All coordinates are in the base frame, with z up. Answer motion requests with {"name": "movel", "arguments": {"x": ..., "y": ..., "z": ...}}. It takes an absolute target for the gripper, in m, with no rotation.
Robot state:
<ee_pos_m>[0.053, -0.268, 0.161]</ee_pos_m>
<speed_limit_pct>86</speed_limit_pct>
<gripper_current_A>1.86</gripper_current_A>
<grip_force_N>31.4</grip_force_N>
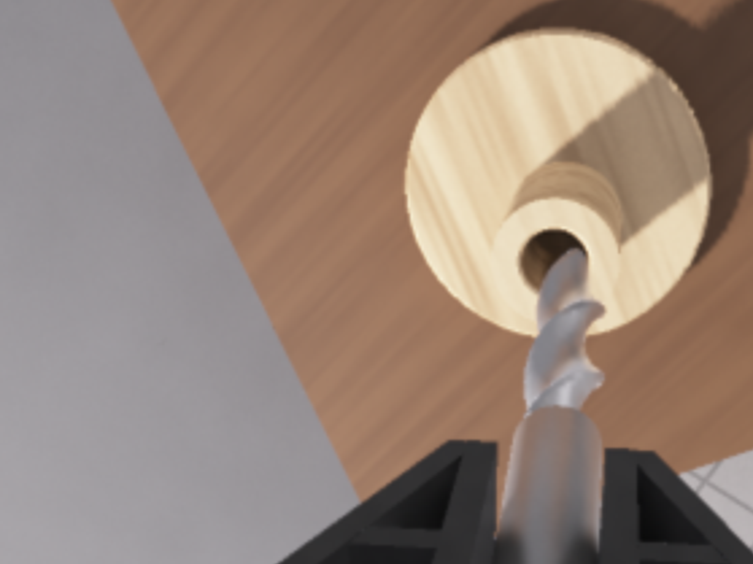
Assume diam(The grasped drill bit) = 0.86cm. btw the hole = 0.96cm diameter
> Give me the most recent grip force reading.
31.4 N
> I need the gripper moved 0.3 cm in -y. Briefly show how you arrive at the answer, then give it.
Now at [0.053, -0.268, 0.161]
Move by [0.000, -0.003, 0.000]
x: 0.053 + 0.000 = 0.053
y: -0.268 - 0.003 = -0.271
z: 0.161 + 0.000 = 0.161
Answer: {"name": "movel", "arguments": {"x": 0.053, "y": -0.271, "z": 0.161}}
